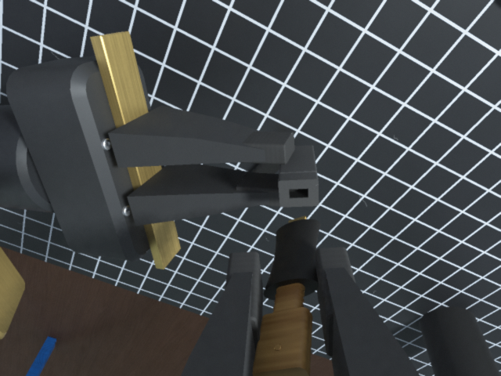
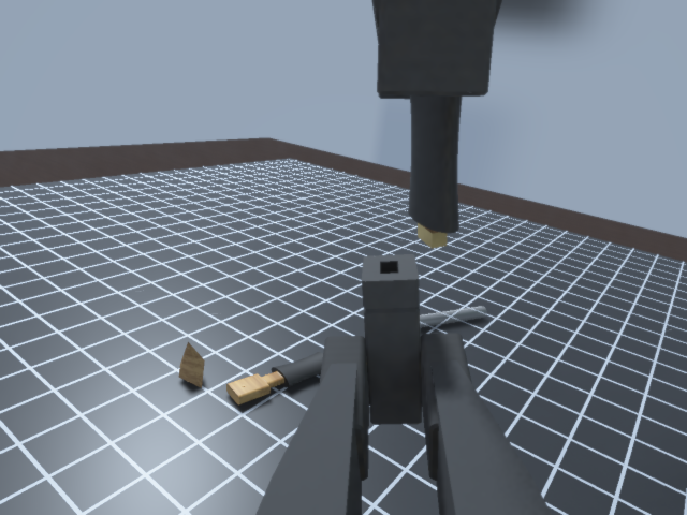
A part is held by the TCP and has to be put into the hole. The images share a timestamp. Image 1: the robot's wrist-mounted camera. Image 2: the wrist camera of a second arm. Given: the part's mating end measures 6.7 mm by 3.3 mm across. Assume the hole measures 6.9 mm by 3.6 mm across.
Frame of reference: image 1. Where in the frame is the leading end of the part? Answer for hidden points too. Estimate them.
[298, 221]
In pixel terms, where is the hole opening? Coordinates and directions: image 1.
[298, 193]
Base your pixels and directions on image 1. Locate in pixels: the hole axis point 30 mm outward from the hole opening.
[300, 241]
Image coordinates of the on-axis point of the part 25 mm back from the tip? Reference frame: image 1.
[293, 266]
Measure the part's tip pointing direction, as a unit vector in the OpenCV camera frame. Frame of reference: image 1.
[0.18, -0.49, 0.85]
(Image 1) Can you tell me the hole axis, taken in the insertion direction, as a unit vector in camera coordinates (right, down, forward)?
[0.10, -0.47, 0.88]
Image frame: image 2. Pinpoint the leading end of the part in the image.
[431, 241]
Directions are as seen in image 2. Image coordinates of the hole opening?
[389, 266]
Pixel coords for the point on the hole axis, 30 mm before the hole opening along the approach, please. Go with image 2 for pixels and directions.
[383, 121]
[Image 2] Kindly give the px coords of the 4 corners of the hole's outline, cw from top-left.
[380, 261], [397, 260], [398, 272], [380, 273]
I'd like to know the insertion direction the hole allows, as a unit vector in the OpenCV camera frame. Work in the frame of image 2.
[0.07, 0.94, 0.34]
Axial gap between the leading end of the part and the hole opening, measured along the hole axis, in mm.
5.4 mm
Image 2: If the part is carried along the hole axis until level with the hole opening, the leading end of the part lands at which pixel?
[432, 265]
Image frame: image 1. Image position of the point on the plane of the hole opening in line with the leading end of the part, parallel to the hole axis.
[298, 213]
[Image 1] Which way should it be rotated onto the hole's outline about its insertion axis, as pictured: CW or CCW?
CW
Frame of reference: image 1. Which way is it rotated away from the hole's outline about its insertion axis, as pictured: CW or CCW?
CCW
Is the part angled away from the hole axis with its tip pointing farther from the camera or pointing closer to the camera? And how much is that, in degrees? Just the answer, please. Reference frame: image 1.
1° closer
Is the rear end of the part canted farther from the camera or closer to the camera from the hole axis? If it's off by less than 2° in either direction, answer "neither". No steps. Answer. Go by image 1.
neither
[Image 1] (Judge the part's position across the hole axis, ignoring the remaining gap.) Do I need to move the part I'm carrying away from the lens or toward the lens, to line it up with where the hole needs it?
I need to move it toward the lens.
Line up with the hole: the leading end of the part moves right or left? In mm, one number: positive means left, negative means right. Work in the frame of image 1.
-0.3
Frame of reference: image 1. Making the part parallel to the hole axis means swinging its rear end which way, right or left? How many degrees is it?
5° right
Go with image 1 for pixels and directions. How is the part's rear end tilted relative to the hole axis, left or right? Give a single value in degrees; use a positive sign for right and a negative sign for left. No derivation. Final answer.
-5
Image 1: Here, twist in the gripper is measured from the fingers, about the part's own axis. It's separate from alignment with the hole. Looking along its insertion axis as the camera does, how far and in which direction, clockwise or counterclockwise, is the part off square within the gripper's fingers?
It's 21° counterclockwise off square in the fingers.
